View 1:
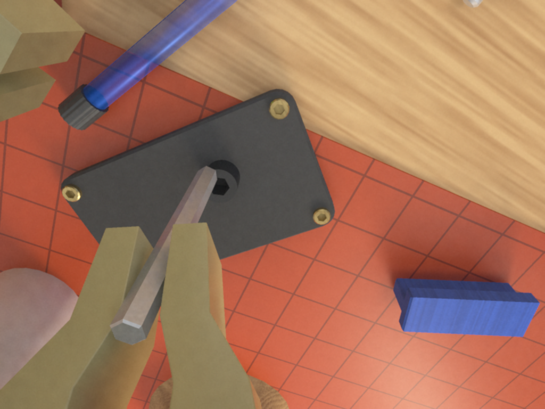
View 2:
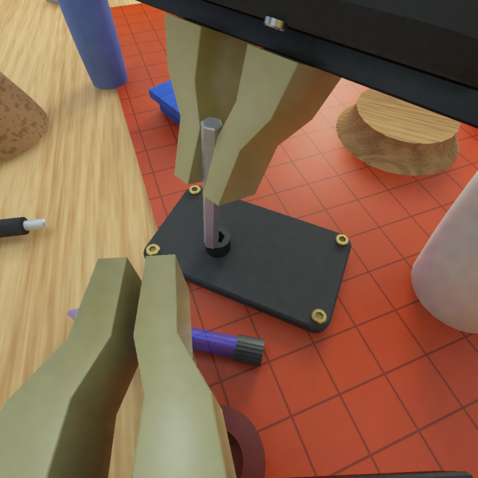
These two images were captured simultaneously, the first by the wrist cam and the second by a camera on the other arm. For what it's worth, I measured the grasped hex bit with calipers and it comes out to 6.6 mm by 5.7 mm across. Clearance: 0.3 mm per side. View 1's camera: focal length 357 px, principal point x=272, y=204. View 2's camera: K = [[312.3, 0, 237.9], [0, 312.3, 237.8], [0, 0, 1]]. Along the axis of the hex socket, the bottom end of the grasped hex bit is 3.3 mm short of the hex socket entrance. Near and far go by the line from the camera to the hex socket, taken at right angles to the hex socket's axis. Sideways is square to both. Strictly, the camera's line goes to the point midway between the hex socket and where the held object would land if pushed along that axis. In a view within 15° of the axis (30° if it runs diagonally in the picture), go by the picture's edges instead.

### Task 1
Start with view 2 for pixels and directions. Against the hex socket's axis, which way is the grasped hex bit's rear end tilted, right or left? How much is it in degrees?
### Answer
right, 4 degrees

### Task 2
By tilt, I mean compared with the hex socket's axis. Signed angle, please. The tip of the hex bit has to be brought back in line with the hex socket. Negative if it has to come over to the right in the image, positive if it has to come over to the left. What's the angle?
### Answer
-4°

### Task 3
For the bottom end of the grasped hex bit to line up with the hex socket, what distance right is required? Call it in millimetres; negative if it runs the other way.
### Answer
3.0

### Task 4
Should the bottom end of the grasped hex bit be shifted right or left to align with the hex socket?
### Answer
right

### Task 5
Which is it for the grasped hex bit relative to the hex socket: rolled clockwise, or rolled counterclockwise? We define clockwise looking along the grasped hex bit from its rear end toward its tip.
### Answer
clockwise

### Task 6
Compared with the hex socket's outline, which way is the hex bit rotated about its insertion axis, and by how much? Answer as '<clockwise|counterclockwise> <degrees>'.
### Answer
clockwise 19

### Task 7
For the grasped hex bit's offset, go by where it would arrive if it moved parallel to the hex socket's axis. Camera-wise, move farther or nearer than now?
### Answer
Farther

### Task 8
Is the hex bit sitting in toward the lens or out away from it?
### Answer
in
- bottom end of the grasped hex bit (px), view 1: x=207, y=174
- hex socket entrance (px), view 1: x=218, y=186
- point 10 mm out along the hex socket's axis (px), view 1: x=213, y=199
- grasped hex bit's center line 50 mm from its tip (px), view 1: x=153, y=282
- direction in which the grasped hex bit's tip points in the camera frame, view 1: [0.07, -0.51, 0.86]
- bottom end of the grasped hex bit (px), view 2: x=211, y=243
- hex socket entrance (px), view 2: x=217, y=236
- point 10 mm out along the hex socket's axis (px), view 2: x=216, y=224
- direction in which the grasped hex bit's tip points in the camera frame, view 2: [-0.07, 0.57, 0.82]
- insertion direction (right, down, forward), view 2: [-0.01, 0.56, 0.83]
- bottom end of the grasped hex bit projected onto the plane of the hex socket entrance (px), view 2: x=211, y=247
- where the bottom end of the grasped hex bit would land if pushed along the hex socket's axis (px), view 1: x=209, y=170

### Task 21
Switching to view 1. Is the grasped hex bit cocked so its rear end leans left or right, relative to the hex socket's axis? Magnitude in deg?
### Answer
left, 1 degree
